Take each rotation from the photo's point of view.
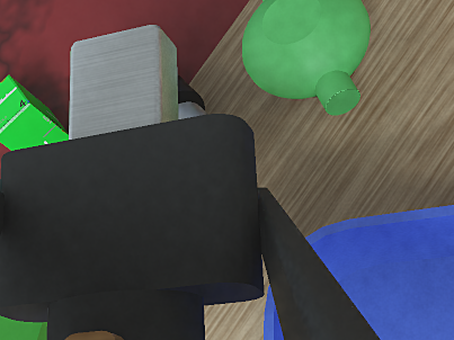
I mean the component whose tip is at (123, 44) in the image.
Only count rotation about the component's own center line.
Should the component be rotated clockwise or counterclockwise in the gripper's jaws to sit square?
clockwise

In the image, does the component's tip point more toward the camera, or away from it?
away
